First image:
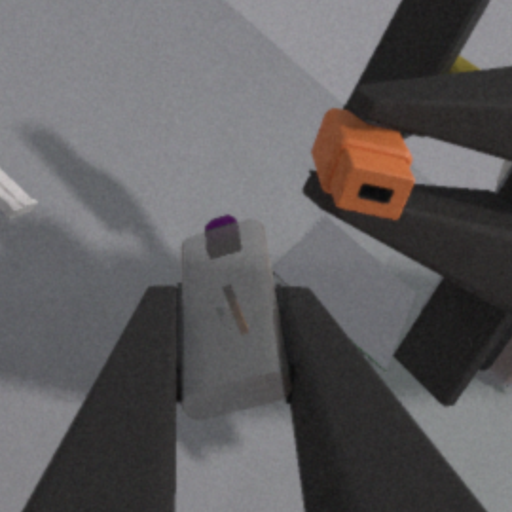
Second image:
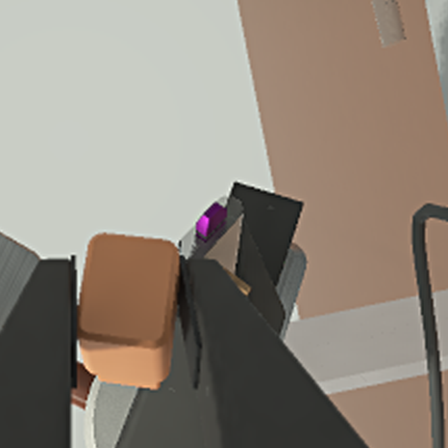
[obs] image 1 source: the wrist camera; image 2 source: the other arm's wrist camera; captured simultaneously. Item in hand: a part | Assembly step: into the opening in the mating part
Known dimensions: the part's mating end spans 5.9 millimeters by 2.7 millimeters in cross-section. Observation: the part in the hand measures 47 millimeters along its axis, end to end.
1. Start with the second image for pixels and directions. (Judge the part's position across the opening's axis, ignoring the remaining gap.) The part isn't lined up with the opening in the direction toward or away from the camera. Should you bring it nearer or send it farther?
Nearer
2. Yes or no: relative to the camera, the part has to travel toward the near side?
Yes
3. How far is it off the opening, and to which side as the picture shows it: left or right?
12.7 mm to the right
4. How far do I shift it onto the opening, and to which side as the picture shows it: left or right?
12.7 mm to the left
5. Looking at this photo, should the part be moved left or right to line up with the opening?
It should be moved left.
